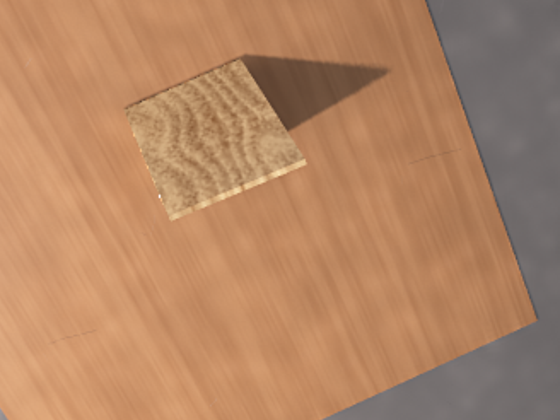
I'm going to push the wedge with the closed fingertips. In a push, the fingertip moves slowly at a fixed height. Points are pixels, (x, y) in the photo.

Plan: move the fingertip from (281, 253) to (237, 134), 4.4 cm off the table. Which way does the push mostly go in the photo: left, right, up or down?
up

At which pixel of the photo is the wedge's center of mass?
(208, 144)

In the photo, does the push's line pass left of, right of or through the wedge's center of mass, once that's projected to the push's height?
Right of it

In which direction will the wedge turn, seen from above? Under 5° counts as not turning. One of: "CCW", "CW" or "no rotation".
CCW
